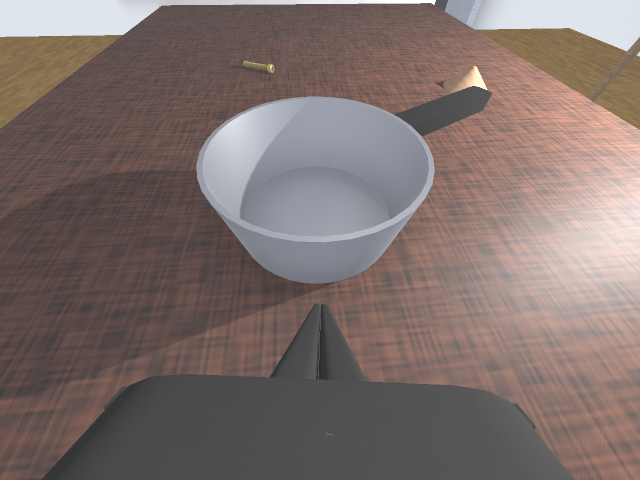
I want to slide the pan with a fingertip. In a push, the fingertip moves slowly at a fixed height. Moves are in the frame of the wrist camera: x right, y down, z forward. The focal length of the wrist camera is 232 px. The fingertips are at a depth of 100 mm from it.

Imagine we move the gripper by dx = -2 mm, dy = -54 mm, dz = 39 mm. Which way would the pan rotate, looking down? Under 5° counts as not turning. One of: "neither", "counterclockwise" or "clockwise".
neither
